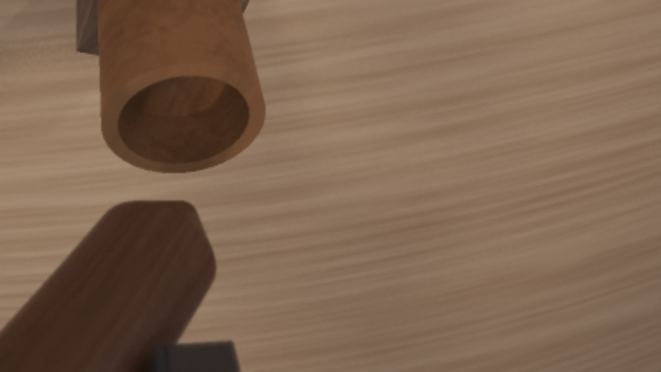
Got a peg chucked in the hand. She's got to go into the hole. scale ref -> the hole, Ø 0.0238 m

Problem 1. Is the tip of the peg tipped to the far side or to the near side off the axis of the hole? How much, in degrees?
22° to the far side
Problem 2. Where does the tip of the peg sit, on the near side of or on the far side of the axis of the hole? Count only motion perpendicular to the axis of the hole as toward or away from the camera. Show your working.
Tip at (184, 212), hole at (183, 122)
Gap along the axis ≈ 23.3 mm
Pushed straight in, it lands at (171, 103)
Its miss has a component of 20.1 px to the near side
Scale that way ≈ 3.76 px/mm
Offset = 20.1 / 3.76 = 5.3 mm
Final answer: near side
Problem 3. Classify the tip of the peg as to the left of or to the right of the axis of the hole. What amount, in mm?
1.7 mm left
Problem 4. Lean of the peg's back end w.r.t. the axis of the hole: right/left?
left
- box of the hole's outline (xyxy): [118, 75, 249, 163]
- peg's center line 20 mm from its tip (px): (128, 291)
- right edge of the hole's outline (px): (249, 113)
